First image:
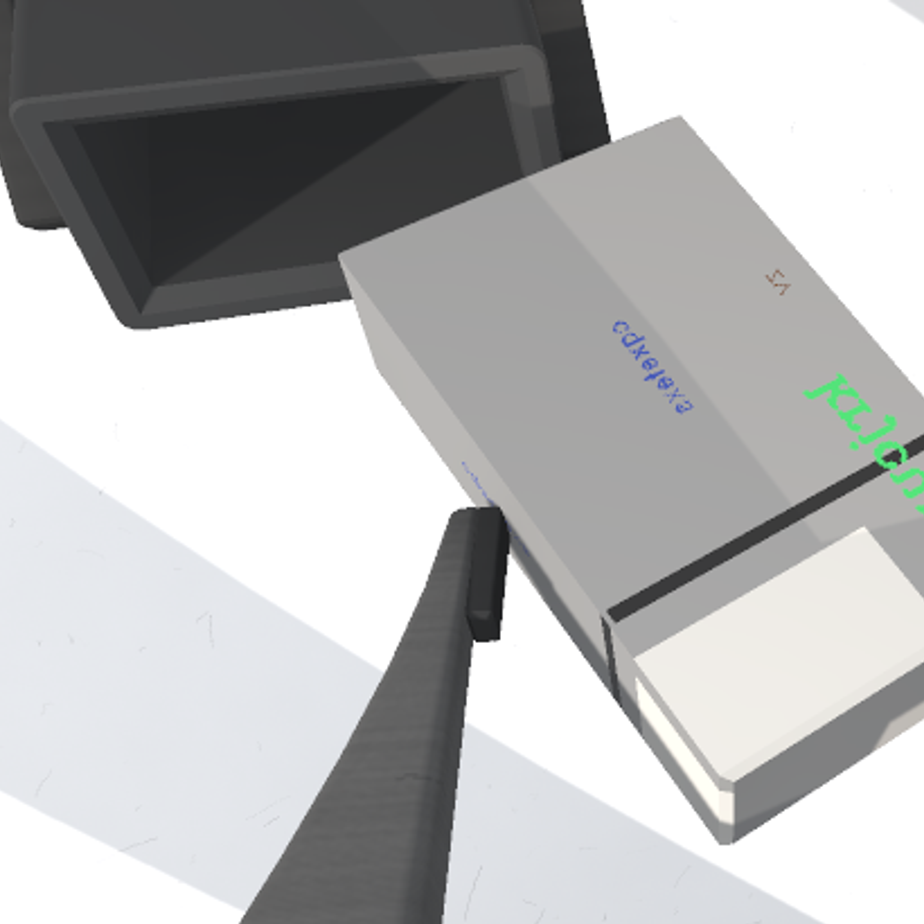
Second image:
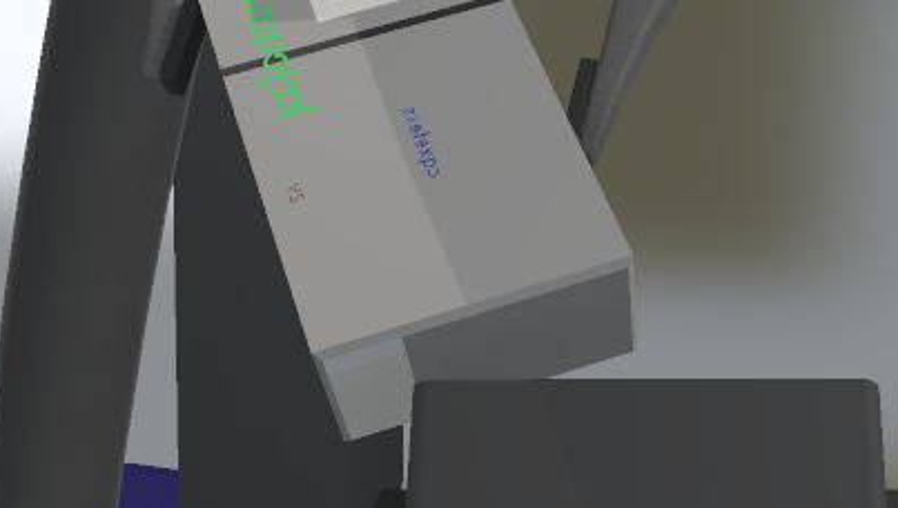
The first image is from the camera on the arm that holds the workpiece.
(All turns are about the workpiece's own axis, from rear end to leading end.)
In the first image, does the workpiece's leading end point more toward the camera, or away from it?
Away
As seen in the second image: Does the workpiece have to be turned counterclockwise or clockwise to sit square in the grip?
Clockwise
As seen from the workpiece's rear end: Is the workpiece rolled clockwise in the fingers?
Yes
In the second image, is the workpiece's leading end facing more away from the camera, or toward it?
Toward
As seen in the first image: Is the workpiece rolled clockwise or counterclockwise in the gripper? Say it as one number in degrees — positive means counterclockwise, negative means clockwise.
-4
